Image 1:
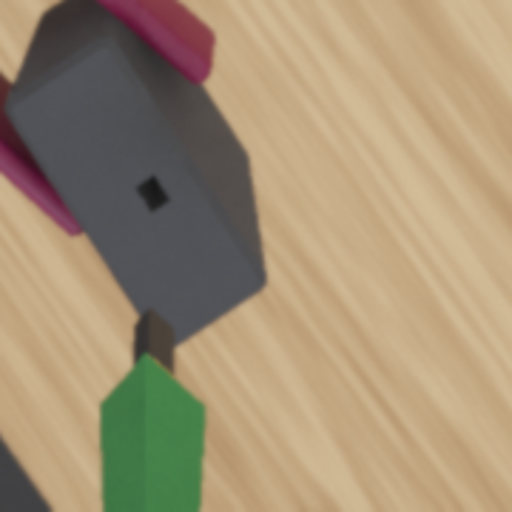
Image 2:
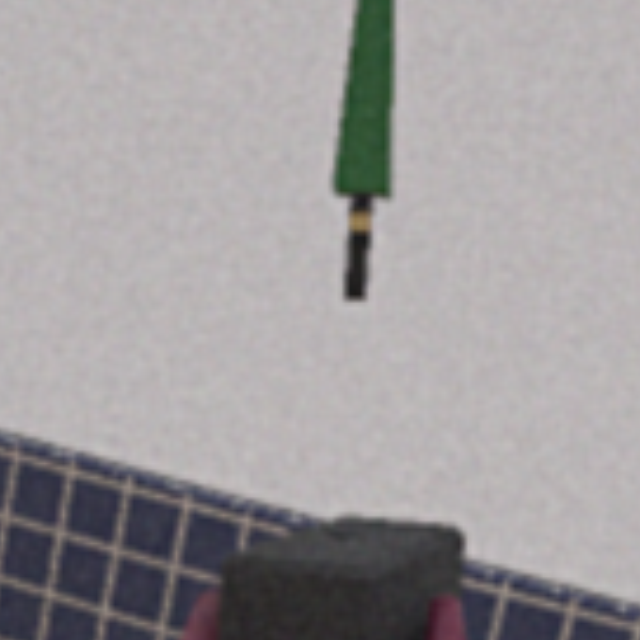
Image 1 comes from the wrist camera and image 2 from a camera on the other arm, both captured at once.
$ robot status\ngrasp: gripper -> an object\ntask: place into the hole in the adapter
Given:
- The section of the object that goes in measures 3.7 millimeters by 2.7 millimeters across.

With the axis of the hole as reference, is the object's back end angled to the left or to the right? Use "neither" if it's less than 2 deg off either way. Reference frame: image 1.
neither
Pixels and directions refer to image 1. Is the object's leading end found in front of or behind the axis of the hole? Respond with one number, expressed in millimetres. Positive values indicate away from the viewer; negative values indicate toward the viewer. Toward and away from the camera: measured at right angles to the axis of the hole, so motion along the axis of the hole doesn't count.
1
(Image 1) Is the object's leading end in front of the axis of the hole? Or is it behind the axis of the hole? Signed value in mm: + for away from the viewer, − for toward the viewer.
1
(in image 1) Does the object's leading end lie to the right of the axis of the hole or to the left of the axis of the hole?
right
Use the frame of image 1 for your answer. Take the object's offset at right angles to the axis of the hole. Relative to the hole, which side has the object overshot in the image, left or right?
Right
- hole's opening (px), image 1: [152, 194]
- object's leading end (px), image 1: [153, 325]
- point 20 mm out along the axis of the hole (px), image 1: [149, 272]
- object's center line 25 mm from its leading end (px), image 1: [151, 497]
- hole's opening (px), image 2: [339, 535]
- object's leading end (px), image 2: [355, 299]
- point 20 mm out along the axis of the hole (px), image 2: [347, 372]
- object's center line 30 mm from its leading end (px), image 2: [372, 58]
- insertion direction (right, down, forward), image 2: [-0.05, 1.00, 0.08]
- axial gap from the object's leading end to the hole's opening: 29 mm
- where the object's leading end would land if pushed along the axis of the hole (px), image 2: [343, 534]
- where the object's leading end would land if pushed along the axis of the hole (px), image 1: [158, 203]
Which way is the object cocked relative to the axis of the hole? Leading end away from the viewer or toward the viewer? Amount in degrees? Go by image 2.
toward, 2 deg
